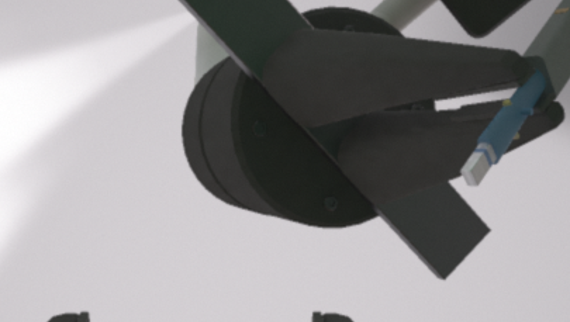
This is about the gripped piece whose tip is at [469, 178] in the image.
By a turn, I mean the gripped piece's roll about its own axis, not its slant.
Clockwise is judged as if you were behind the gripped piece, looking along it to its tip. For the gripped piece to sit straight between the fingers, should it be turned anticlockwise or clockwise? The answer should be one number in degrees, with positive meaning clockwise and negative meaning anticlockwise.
19

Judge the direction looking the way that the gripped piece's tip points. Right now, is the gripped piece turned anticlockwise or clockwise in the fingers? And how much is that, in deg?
Anticlockwise, 19°

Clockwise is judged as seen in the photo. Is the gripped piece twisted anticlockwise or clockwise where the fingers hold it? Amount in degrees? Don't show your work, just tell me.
Clockwise, 19°

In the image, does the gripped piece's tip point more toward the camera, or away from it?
Toward
